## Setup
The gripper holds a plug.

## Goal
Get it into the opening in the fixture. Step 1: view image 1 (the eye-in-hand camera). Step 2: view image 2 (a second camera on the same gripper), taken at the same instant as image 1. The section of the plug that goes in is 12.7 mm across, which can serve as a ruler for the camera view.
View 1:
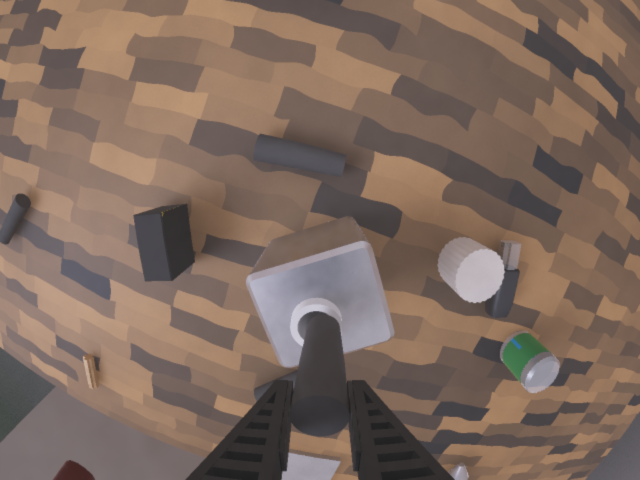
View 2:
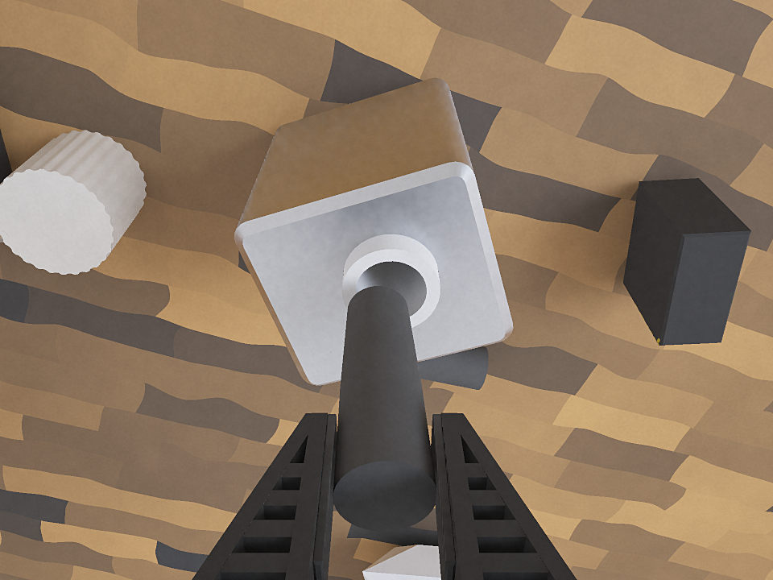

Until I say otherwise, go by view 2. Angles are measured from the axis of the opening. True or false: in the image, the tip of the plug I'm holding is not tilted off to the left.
False

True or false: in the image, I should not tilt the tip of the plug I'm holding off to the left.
True

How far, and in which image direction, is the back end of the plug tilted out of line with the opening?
2° to the right

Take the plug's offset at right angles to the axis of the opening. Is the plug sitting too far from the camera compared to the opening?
Yes

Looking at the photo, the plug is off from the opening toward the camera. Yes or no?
No

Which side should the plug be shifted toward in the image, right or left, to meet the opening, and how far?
Right, 2 mm

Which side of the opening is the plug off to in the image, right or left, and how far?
Left, 2 mm
